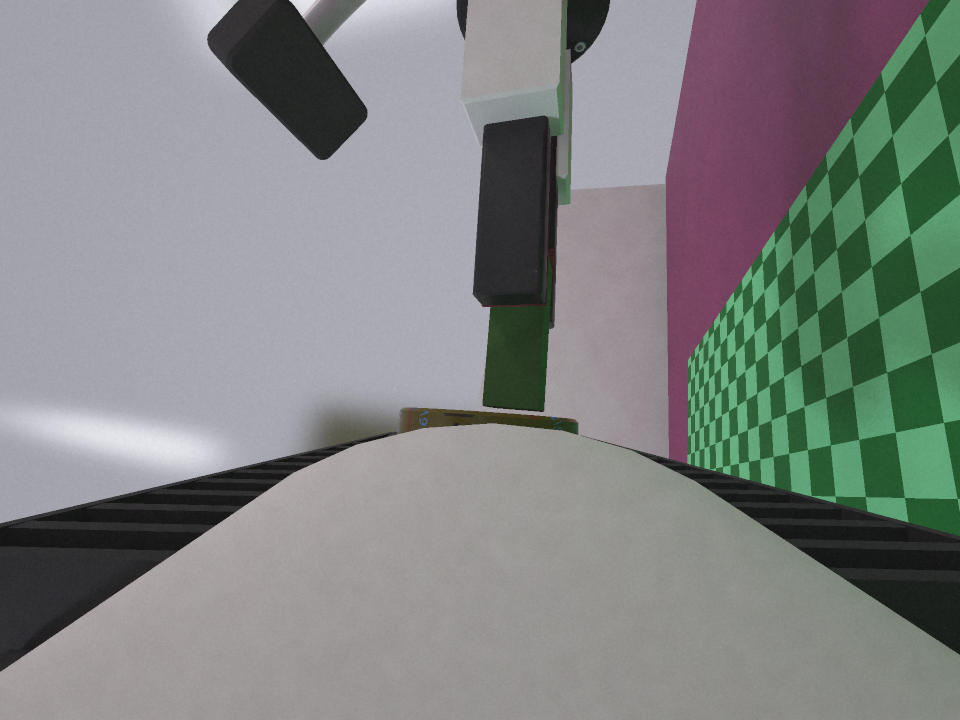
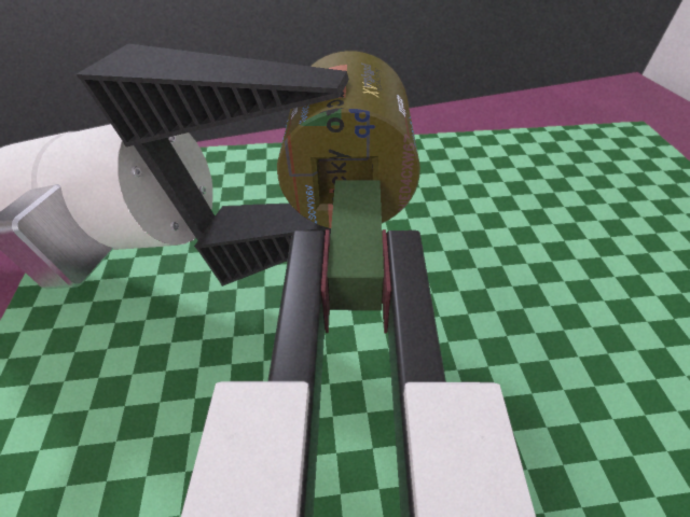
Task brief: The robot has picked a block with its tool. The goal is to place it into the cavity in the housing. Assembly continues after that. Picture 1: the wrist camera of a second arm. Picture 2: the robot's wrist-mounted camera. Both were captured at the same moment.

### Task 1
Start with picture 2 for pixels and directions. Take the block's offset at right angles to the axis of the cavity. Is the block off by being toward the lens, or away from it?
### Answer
Away from the lens, 4.8 mm.
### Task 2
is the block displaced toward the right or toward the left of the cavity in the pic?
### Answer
toward the right
